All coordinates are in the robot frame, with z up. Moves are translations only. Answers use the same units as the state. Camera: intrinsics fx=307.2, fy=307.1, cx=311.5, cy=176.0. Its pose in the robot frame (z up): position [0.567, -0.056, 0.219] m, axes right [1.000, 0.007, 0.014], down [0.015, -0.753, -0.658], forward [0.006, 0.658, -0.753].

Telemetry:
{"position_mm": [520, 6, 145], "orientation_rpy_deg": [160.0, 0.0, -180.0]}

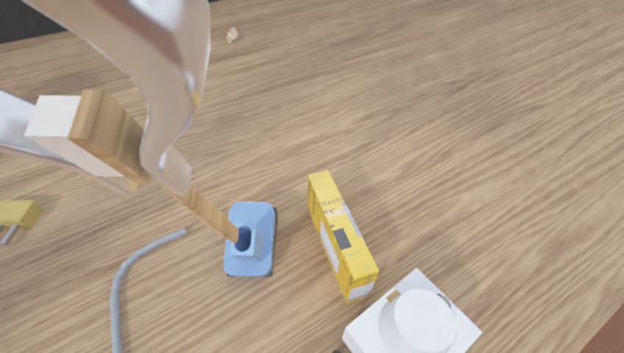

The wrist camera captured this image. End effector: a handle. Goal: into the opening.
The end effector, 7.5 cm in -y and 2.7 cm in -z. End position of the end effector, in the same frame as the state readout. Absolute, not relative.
[520, -69, 118]
